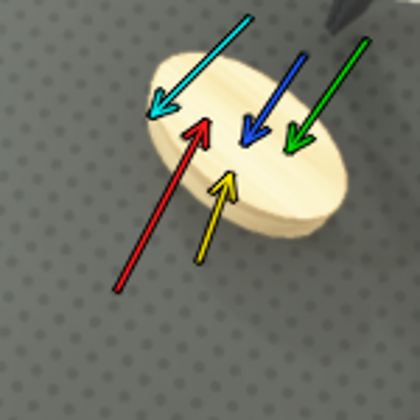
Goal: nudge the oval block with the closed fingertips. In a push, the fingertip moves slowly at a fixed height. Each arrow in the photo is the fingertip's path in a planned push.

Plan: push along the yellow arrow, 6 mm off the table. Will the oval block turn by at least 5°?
No.
